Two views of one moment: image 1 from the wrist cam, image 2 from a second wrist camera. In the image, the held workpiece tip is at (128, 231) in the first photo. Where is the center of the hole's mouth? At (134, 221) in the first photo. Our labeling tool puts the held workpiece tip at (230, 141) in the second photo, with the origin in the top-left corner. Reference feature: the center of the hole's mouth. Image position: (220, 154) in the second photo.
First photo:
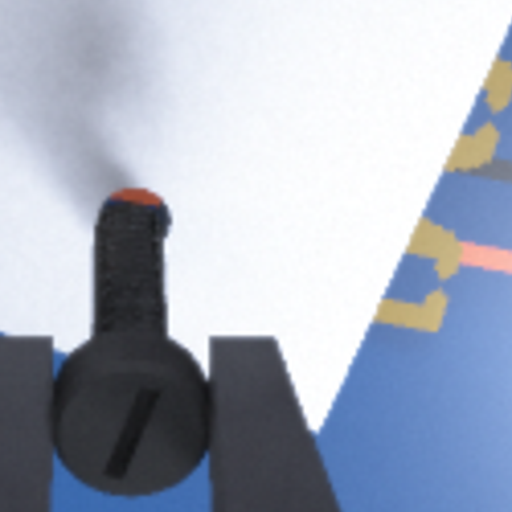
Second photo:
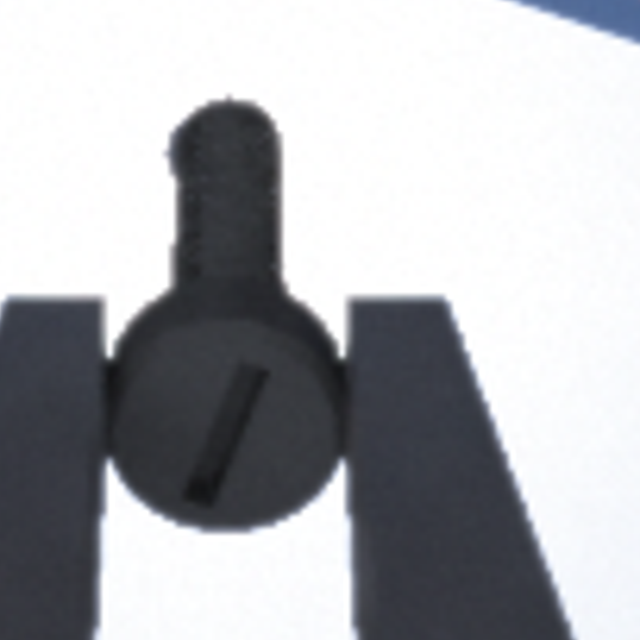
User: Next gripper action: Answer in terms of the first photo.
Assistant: Shift the held workpiece 1 mm right and 1 mm towards the camera. Then push it straight in.
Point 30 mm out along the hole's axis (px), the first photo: (135, 403)
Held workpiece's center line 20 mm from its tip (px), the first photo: (130, 350)
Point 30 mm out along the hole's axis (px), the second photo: (219, 438)
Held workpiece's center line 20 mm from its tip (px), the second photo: (227, 313)
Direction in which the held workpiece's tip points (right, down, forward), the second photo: [0.01, -0.41, 0.91]
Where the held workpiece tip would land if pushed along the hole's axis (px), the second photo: (230, 140)
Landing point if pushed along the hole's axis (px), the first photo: (128, 230)
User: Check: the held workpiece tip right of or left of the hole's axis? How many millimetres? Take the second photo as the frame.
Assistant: 1 mm right
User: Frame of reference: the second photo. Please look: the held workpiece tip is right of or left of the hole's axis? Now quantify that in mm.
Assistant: 1 mm right
